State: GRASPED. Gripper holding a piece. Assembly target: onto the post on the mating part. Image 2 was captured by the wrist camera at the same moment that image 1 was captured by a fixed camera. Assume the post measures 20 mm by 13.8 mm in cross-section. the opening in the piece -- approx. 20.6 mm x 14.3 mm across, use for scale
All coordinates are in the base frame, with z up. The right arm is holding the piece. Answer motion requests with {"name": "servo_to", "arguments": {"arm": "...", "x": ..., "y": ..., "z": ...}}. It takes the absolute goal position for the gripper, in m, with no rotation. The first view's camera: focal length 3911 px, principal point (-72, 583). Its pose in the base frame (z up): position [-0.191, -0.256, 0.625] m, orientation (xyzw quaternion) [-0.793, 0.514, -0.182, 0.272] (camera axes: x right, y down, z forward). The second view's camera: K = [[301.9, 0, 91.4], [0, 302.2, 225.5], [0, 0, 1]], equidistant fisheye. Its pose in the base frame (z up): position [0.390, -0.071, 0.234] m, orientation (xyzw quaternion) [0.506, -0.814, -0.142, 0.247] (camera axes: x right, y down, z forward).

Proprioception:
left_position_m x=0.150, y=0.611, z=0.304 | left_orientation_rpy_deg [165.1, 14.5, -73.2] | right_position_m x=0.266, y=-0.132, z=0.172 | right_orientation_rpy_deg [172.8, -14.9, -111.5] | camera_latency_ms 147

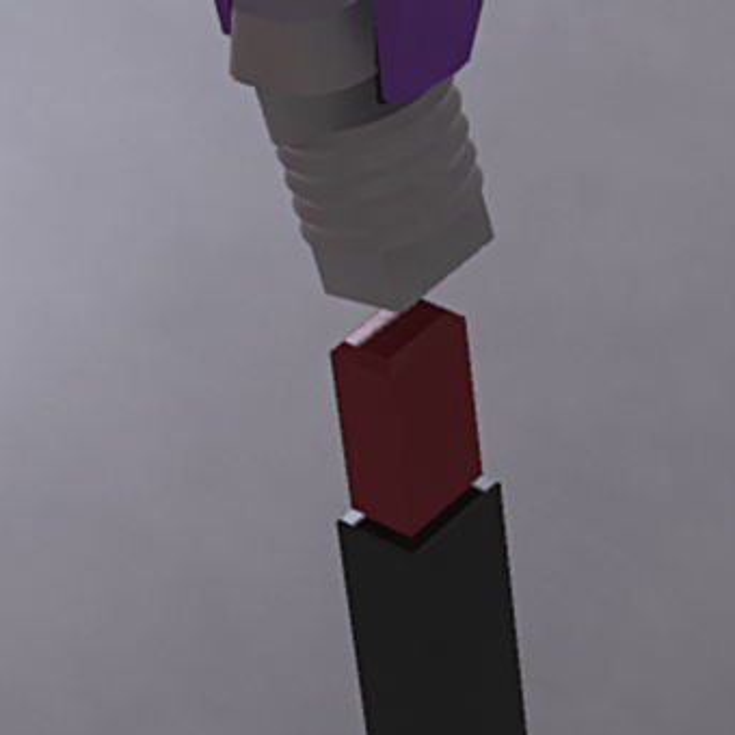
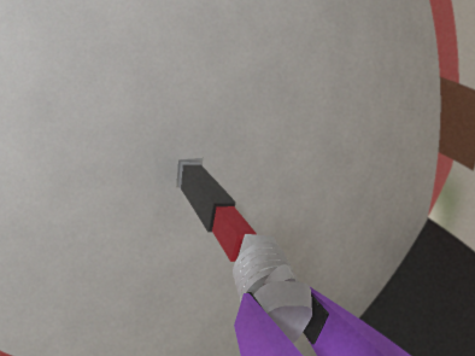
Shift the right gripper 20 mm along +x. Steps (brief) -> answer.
Now at x=0.266, y=-0.132, z=0.172
Move by x=0.020, y=0.000, z=0.000
x: 0.266 + 0.020 = 0.286
y: -0.132 + 0.000 = -0.132
z: 0.172 + 0.000 = 0.172
Answer: {"name": "servo_to", "arguments": {"arm": "right", "x": 0.286, "y": -0.132, "z": 0.172}}
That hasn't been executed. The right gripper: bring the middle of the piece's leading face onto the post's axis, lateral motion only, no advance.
{"name": "servo_to", "arguments": {"arm": "right", "x": 0.262, "y": -0.130, "z": 0.172}}
